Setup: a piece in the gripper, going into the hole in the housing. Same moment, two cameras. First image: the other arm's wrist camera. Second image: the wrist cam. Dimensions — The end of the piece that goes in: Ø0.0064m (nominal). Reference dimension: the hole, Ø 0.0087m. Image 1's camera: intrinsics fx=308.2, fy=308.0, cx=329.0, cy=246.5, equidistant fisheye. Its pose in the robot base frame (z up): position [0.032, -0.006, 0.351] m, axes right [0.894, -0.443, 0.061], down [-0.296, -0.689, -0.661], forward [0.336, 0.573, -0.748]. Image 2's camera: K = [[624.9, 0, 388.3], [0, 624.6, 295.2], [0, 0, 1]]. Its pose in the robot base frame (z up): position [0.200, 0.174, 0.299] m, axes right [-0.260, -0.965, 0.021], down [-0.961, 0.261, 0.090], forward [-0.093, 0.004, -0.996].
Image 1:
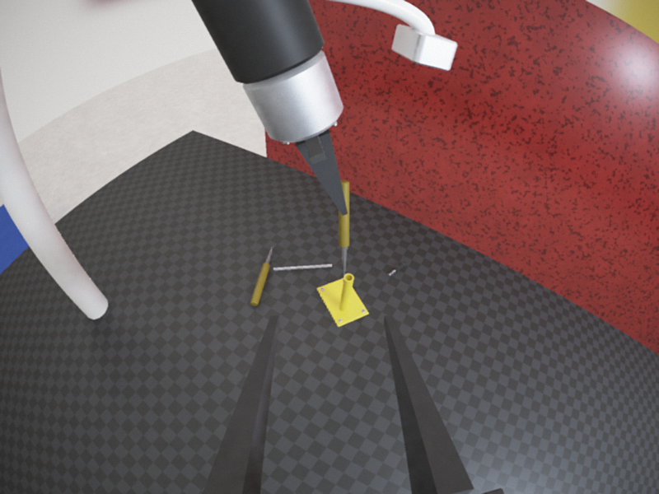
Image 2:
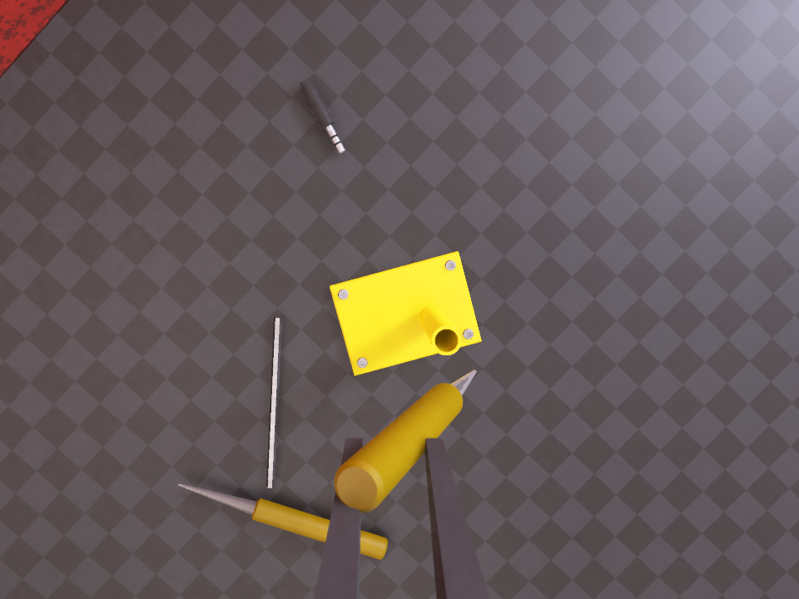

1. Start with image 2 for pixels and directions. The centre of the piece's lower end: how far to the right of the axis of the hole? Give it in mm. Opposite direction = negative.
8.3

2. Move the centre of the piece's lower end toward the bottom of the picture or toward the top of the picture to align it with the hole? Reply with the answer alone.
up

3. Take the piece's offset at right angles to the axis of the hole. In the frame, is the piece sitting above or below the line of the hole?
Below

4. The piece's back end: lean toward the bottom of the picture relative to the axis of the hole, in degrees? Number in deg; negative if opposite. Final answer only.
1
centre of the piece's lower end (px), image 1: x=344, y=277
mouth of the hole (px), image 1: x=348, y=277
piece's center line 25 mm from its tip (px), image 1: x=344, y=257
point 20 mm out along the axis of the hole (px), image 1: x=350, y=266
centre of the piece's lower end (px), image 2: x=474, y=371
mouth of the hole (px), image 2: x=446, y=340
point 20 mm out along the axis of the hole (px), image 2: x=453, y=350
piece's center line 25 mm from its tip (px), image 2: x=457, y=388
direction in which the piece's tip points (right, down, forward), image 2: [0.34, -0.10, 0.93]
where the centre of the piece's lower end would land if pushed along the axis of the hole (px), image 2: x=468, y=363
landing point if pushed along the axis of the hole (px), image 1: x=343, y=284

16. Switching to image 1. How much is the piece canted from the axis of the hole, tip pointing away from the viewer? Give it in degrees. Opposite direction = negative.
-20
